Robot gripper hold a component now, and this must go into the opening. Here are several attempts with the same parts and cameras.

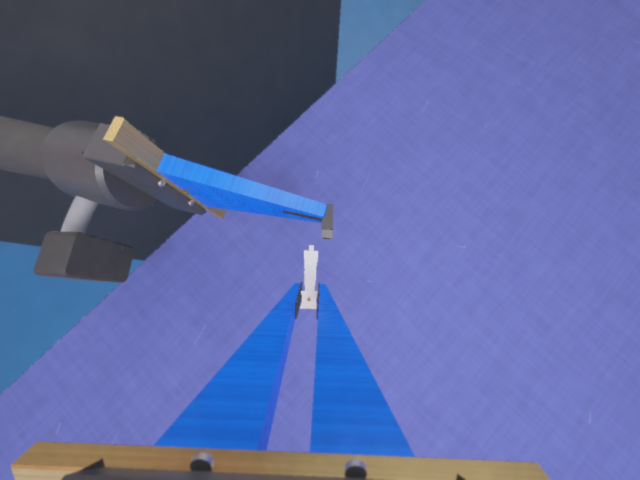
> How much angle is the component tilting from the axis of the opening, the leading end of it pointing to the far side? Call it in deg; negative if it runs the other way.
0

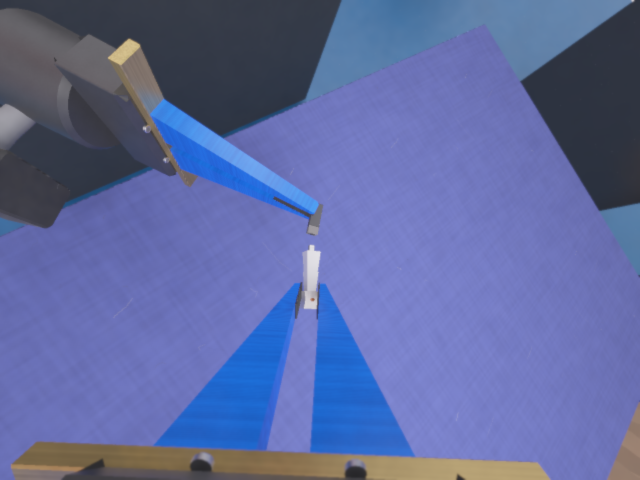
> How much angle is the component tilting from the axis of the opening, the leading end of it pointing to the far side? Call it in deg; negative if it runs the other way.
-2

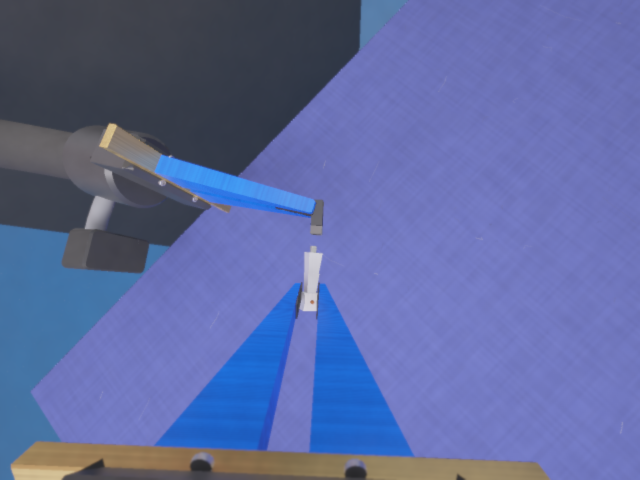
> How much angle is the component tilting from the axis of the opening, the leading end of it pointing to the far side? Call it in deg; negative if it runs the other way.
-6

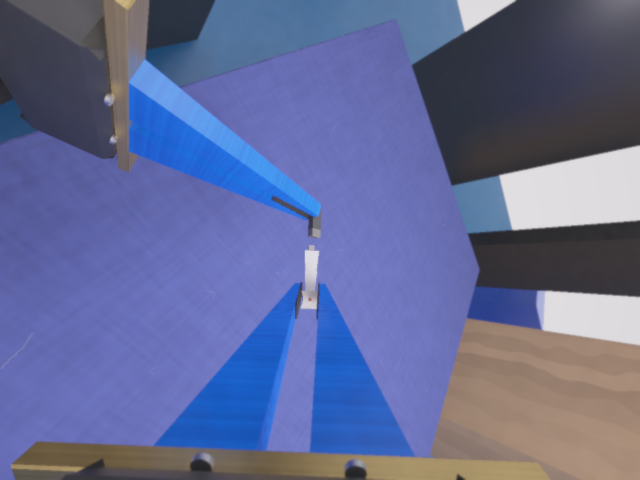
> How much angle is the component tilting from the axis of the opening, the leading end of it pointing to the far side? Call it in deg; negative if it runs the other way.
2

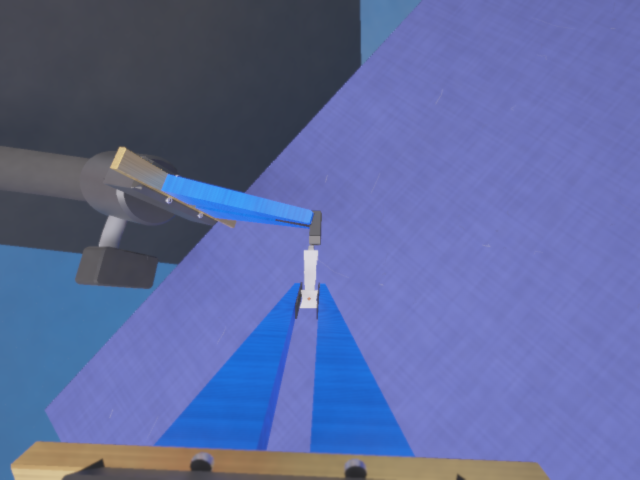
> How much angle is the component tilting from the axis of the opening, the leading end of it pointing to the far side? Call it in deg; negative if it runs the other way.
3

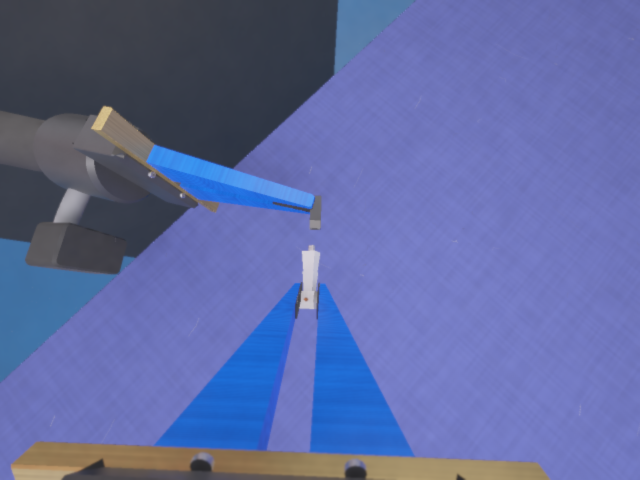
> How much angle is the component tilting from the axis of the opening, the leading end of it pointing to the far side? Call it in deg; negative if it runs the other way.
0

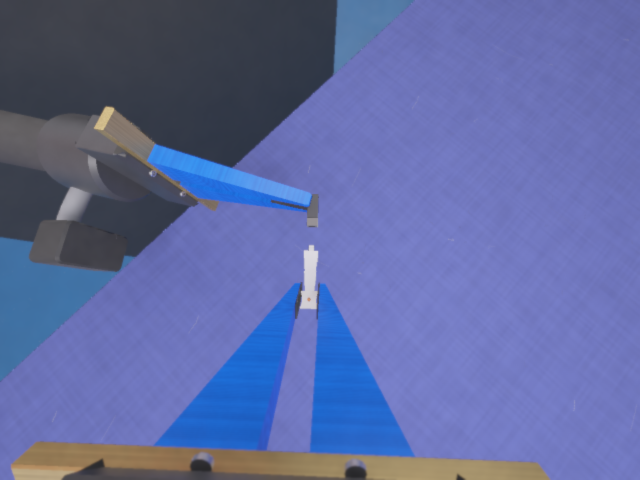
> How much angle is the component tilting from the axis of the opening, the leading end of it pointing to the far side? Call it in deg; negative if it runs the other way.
0

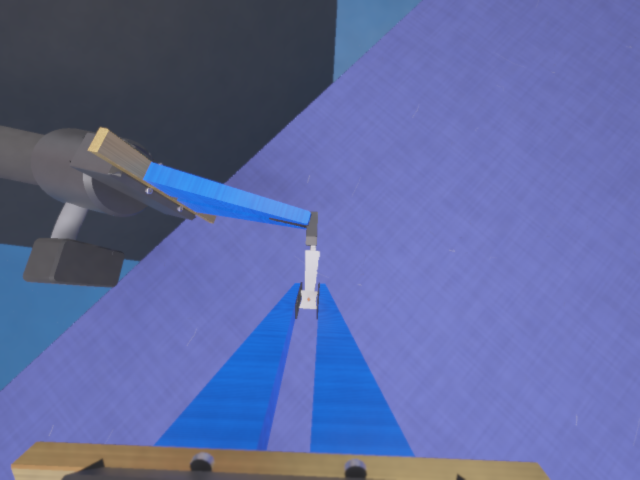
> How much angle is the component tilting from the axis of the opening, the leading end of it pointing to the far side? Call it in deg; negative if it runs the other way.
0
